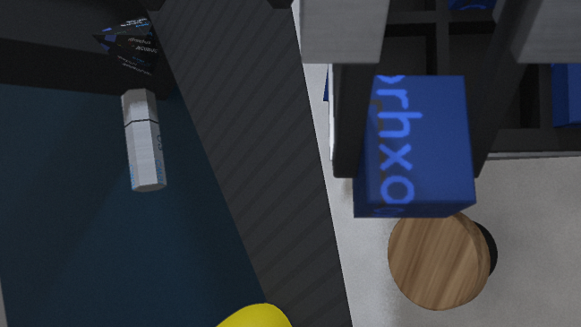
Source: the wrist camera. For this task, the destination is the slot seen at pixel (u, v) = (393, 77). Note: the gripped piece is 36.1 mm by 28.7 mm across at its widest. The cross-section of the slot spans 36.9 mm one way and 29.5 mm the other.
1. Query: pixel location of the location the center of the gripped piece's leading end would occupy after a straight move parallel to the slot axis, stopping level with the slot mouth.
(390, 163)
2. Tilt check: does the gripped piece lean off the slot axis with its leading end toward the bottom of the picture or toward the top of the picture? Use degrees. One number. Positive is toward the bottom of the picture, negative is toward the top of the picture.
13
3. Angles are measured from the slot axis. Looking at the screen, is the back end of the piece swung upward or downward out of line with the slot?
upward
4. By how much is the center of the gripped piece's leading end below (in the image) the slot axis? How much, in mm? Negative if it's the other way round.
29.4
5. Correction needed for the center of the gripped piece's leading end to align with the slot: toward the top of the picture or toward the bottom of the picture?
up
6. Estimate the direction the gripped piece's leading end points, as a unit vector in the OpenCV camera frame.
[0.00, 0.24, 0.97]
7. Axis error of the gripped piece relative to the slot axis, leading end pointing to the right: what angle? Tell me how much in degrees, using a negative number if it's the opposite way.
-3
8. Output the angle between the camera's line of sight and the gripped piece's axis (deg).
20
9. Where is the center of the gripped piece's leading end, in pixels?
(396, 162)
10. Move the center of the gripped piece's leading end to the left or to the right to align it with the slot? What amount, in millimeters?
1.2 mm right
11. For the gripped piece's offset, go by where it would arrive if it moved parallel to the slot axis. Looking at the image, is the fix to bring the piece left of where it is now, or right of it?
The fix is to bring it right.
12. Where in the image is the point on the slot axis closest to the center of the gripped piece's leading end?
(399, 70)
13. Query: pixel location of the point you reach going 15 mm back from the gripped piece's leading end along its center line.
(407, 149)
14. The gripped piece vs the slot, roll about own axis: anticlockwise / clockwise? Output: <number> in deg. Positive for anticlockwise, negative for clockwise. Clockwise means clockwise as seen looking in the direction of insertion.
-1
